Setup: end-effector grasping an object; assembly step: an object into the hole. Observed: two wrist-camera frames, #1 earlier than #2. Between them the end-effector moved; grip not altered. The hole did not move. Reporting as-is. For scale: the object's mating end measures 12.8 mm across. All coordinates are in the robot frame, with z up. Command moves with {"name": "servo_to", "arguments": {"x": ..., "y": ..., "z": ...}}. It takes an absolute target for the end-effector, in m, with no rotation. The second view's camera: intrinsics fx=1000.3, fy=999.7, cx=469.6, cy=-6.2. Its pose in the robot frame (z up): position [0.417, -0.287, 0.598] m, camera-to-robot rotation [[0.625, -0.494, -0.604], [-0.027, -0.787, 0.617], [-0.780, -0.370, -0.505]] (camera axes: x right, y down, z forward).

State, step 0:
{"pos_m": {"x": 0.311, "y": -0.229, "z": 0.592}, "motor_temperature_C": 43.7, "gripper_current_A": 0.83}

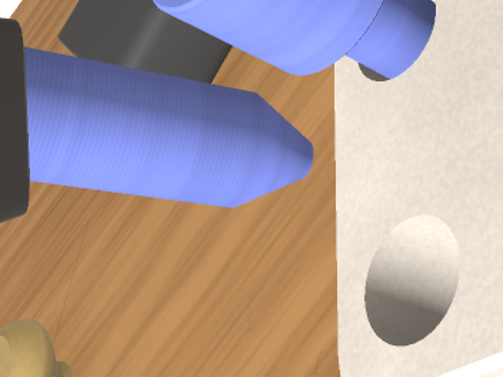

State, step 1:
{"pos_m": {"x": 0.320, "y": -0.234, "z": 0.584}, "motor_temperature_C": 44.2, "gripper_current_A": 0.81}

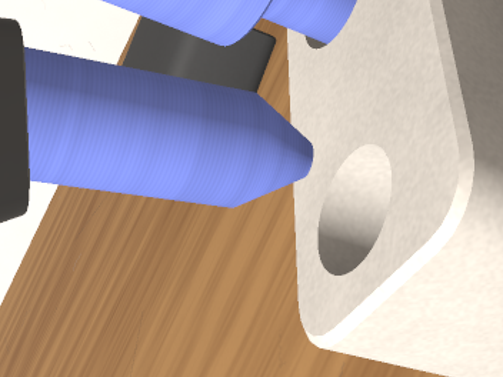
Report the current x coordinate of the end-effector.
0.320
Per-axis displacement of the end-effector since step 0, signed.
{"x": 0.009, "y": -0.005, "z": -0.008}
